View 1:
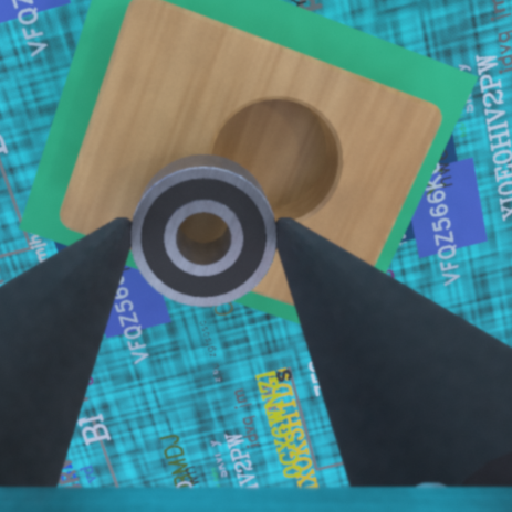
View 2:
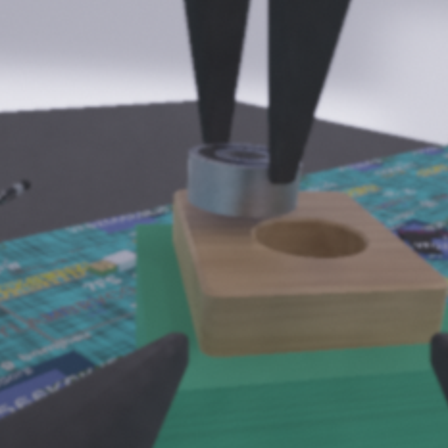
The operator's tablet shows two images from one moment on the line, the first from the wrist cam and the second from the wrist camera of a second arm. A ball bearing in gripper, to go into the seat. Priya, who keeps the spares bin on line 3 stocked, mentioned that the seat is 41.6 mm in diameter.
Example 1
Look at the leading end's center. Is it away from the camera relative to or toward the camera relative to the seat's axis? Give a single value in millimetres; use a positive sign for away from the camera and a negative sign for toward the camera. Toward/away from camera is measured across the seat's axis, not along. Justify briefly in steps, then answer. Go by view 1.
View 1: leading end at (203, 218), seat at (275, 163)
View 2: leading end at (242, 200), seat at (310, 235)
Let g be the gap along the axis, d the offset away from view 1's camera, and s the offset to the right in view 1
s ≈ -26.6 mm
In view 1 it looks 3.0 mm out along the axis: 0.27 g + 0.92 d + 0.28 s = 3.0
In view 2 it looks 10.7 mm out along the axis: 0.94 g - 0.27 d - 0.19 s = 10.7
Solving: g = 8.5 mm, d = 8.8 mm
=> 8.8

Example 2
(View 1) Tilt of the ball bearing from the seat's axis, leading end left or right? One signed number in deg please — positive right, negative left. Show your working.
Leading end at (203, 218)
10 mm back along its center line: (203, 229)
If it were straight, that would be at (204, 230)
The difference has a component of 0.1 px left
At about 3.39 px/mm, that's 0.1 / 3.39 = 0.0 mm
Its rear end leans asin(0.0 / 10) = 0° that way
=> 0

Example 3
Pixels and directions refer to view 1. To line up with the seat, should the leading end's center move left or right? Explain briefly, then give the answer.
Leading end at (203, 218), seat at (275, 163)
Gap along the axis ≈ 8.5 mm
Pushed straight in, it lands at (203, 210)
Its miss has a component of 81.7 px left
Scale that way ≈ 3.07 px/mm
Offset = 81.7 / 3.07 = 26.6 mm
=> right
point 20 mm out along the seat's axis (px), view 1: (285, 179)
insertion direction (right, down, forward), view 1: [-0.01, -0.20, 0.98]
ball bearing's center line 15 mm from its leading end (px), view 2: (245, 161)
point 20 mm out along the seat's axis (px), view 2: (316, 183)
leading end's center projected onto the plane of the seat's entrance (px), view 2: (241, 221)

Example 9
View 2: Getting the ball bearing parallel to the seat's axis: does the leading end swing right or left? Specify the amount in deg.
right, 1°
